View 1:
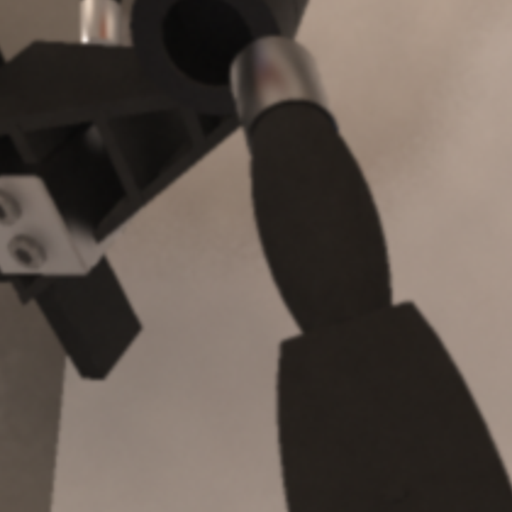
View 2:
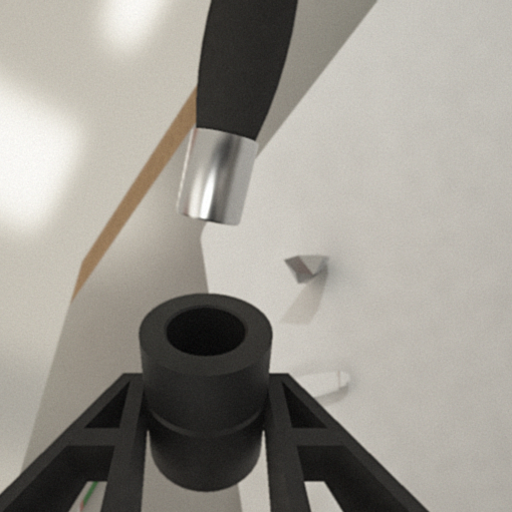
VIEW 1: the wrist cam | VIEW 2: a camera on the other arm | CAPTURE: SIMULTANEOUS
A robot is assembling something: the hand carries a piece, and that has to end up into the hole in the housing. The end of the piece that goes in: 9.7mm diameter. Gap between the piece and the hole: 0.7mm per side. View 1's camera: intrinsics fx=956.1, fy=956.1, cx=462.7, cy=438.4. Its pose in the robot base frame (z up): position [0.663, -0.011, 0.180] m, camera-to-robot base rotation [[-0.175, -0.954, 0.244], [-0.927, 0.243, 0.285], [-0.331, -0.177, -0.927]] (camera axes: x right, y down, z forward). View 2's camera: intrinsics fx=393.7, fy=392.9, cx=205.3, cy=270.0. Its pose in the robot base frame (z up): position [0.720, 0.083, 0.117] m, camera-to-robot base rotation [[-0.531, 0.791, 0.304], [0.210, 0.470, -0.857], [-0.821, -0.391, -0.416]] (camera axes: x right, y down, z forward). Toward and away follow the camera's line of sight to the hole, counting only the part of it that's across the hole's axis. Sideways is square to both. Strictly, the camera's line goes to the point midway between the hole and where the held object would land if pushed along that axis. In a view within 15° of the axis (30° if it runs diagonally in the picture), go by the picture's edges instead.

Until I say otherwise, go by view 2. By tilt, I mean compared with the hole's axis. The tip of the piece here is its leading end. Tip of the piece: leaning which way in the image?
Left
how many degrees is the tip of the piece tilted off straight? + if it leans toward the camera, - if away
+17°
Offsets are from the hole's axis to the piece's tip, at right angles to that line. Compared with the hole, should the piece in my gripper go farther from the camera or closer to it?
It should go closer to the camera.
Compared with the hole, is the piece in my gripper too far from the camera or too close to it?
It's too far from the camera.
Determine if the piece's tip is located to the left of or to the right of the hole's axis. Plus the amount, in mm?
0.2 mm right
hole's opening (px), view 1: (207, 43)
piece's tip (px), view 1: (274, 75)
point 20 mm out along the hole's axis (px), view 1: (165, 120)
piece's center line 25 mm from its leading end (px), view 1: (318, 222)
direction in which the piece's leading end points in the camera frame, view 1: [-0.28, -0.78, 0.56]
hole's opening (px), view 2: (205, 328)
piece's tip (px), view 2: (207, 218)
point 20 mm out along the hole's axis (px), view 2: (205, 187)
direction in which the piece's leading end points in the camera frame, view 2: [-0.21, 0.96, 0.21]
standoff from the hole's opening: 12.1 mm
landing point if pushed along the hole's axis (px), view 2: (207, 288)
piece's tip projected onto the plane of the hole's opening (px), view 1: (291, 31)
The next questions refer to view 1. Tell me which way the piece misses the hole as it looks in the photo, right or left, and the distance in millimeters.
Right, 8.1 millimeters
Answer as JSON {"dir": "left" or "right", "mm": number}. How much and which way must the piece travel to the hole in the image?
{"dir": "left", "mm": 8.1}
